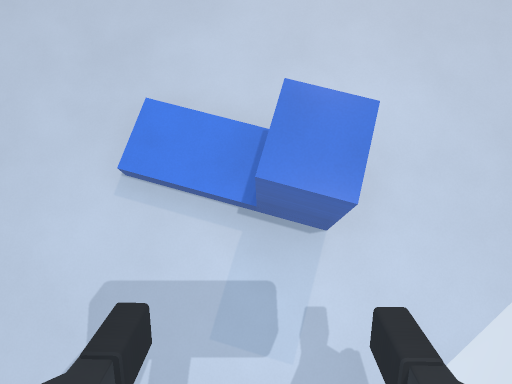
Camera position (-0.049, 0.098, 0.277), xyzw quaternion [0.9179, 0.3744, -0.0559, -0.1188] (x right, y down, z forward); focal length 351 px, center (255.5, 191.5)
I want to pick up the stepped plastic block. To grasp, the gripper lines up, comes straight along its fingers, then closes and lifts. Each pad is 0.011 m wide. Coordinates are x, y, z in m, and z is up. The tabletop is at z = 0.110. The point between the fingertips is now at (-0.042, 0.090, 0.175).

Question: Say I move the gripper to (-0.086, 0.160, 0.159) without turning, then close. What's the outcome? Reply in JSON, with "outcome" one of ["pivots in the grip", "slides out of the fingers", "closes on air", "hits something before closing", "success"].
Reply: {"outcome": "success"}

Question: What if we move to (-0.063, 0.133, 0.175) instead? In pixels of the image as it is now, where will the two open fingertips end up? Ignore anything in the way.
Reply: (211, 166) and (407, 168)

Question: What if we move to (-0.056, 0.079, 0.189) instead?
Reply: (60, 321) and (311, 326)

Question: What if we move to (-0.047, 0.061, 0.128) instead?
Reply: (124, 357) and (277, 360)

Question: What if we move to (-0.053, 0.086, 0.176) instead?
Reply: (114, 306) and (331, 310)
